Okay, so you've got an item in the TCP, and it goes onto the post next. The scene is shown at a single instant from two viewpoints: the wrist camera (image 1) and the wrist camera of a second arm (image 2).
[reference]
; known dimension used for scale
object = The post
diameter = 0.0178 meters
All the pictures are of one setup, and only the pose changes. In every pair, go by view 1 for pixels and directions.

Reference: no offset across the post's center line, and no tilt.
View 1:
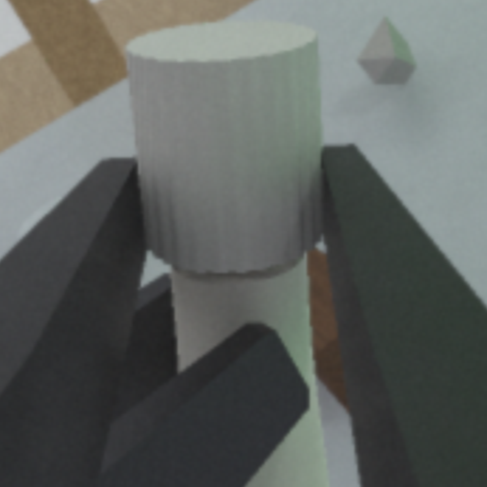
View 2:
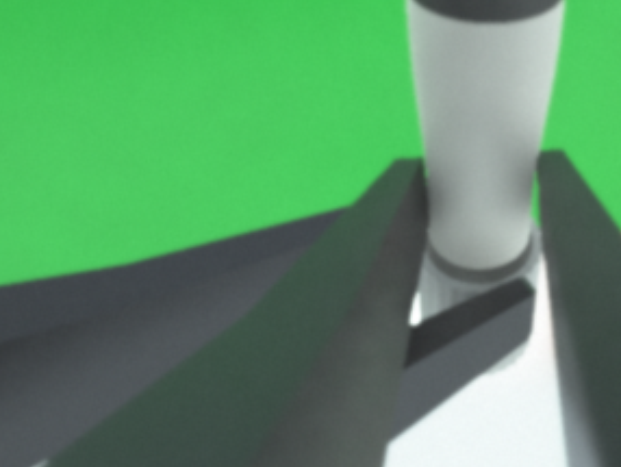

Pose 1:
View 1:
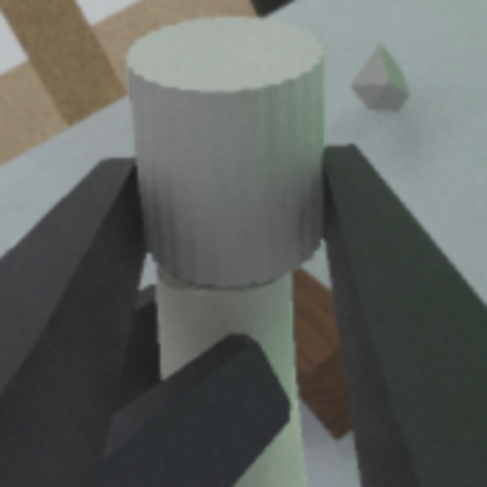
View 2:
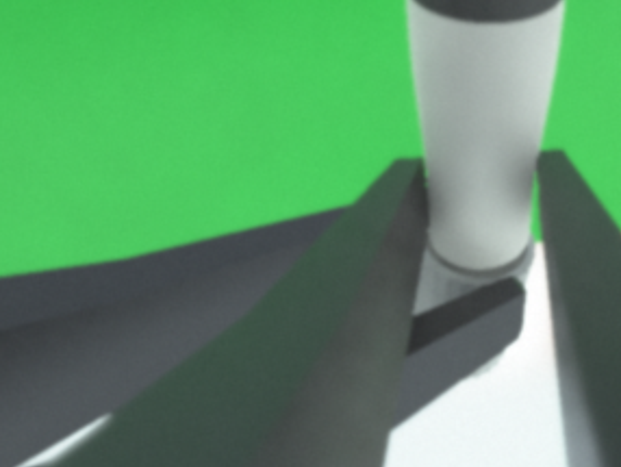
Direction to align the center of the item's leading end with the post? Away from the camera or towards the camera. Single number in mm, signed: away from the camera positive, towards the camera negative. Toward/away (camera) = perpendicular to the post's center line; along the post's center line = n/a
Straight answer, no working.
-0.2

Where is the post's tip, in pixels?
(223, 261)

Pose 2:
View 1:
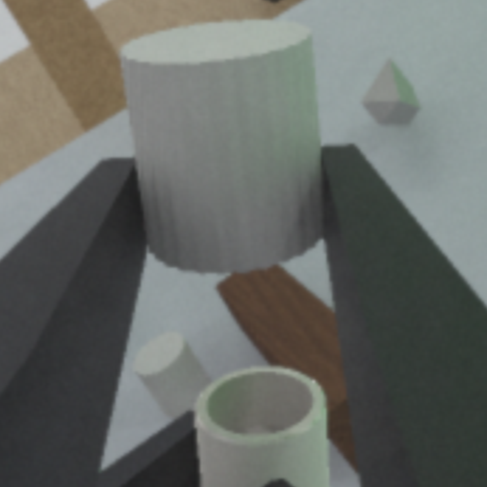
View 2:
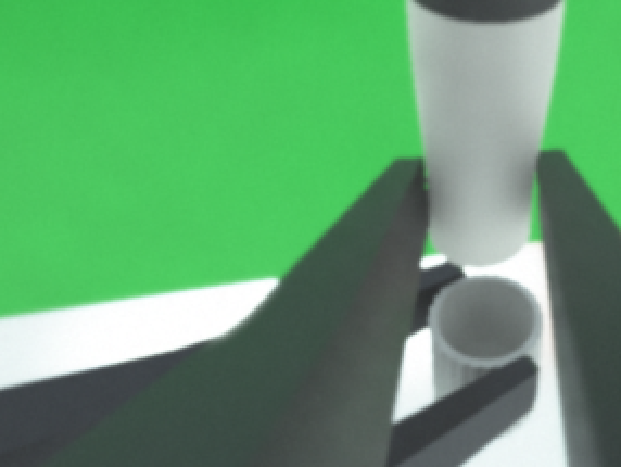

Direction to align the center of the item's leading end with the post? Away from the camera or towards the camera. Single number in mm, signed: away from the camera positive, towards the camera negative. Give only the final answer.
-1.4

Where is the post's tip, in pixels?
(260, 401)

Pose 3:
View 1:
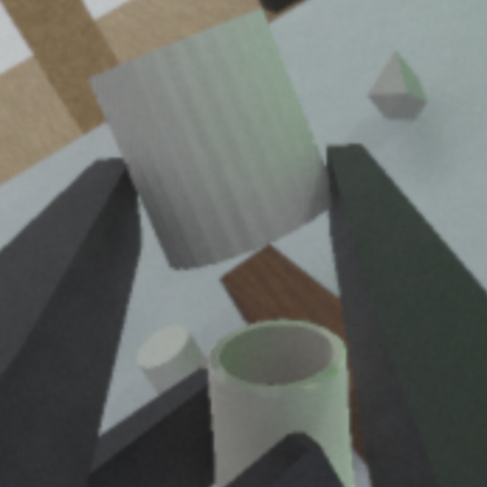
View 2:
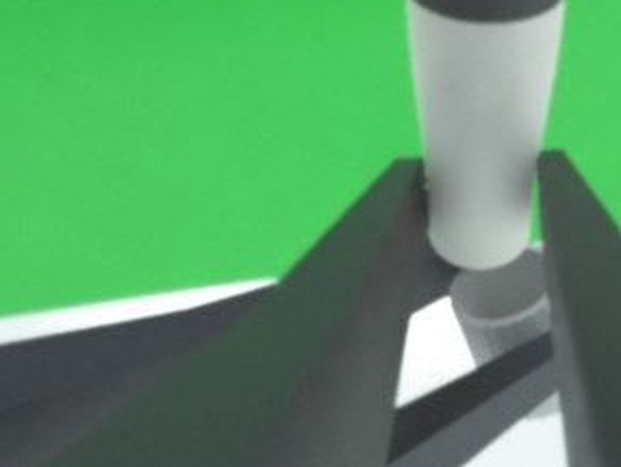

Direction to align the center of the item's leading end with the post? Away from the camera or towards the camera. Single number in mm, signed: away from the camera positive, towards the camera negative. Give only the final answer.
-4.9

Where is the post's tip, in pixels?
(276, 352)

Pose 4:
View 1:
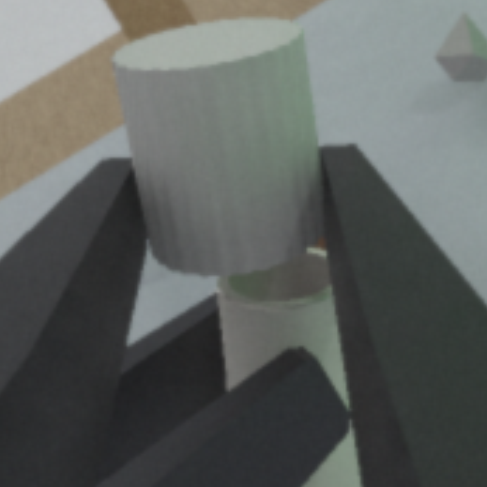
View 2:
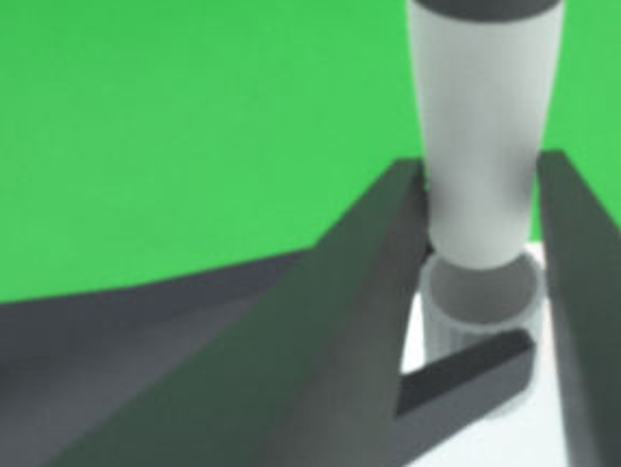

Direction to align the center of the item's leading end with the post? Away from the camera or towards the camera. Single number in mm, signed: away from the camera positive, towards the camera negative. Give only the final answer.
1.4

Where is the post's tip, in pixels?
(282, 274)
